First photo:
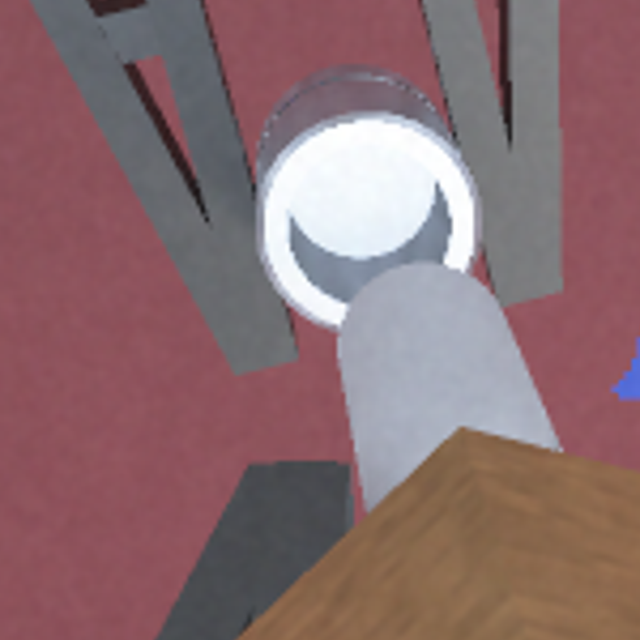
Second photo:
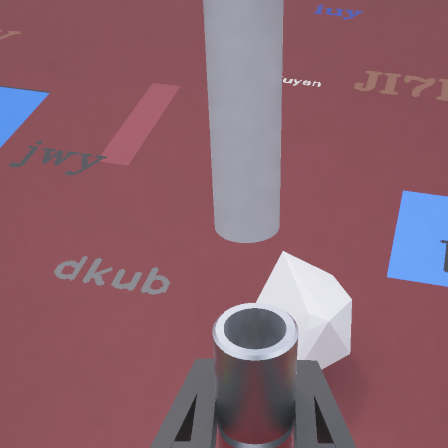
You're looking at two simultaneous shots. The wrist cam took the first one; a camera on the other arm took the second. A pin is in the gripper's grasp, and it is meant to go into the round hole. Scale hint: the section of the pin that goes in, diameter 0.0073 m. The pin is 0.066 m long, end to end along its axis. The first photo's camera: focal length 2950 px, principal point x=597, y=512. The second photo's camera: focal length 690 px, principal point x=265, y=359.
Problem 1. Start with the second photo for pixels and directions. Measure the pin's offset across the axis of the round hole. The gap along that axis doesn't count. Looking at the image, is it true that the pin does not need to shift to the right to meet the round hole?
No
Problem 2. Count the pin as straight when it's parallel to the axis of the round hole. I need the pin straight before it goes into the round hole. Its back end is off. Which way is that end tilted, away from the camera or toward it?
Away from the camera.
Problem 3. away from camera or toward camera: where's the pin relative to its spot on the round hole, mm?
away from camera, 4 mm
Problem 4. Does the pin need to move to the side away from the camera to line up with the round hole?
No
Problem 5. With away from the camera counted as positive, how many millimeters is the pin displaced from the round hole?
4 mm
